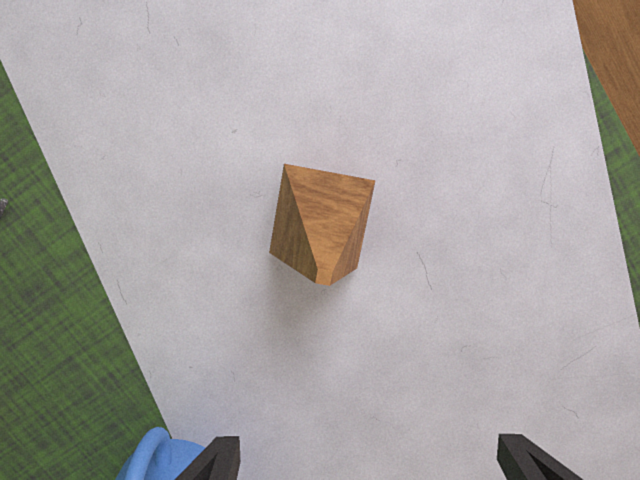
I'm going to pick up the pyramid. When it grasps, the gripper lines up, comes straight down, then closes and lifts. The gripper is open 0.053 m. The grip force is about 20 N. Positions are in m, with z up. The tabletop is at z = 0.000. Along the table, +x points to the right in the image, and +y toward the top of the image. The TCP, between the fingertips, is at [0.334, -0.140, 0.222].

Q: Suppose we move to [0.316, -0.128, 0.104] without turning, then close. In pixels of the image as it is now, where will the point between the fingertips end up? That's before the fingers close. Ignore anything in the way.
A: [301, 251]

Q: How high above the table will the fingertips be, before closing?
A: 0.104 m

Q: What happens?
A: It's held firmly, and lifts cleanly.

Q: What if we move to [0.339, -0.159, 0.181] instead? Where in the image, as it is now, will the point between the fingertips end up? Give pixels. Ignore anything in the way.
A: [369, 417]

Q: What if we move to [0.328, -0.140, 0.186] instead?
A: [332, 364]

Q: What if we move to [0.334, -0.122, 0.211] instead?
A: [365, 344]

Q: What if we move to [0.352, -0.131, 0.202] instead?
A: [433, 362]

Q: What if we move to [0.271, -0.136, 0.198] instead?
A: [108, 374]
